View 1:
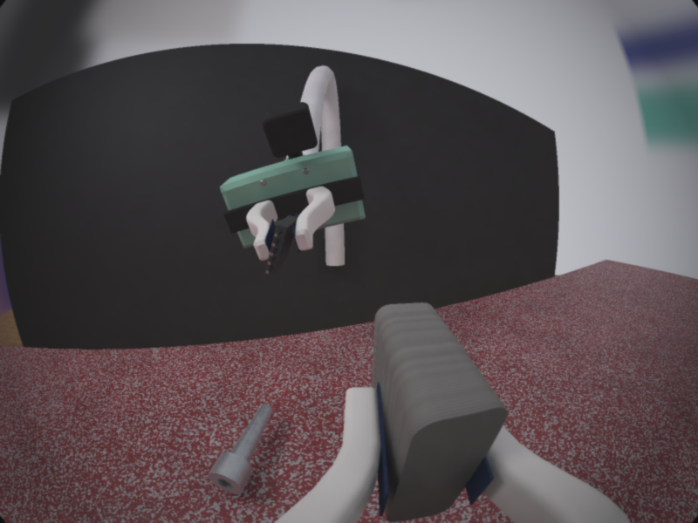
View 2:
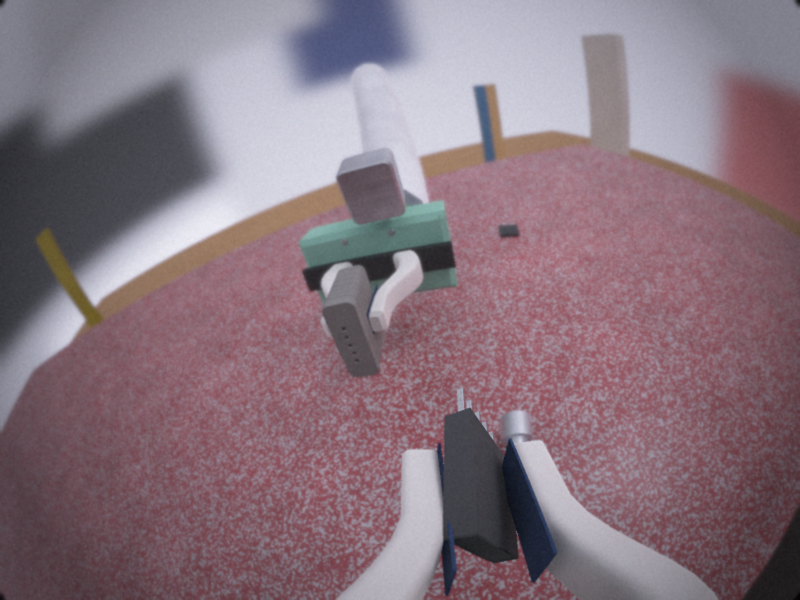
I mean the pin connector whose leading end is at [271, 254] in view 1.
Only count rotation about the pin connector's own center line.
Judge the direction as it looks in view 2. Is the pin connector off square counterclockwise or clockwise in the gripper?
counterclockwise

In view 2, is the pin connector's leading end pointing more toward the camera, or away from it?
away

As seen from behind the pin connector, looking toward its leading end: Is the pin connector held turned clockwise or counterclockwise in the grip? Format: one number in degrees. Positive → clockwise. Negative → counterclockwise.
-31.0
